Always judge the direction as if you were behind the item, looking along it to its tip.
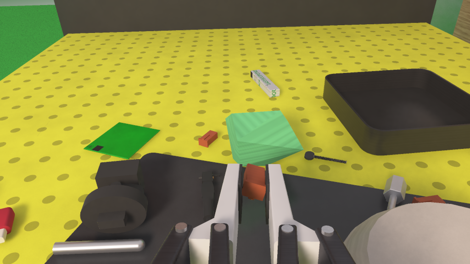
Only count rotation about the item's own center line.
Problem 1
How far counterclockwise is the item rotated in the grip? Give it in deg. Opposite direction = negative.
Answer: -16
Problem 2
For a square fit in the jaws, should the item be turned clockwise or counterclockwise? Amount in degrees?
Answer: Counterclockwise, 16 degrees
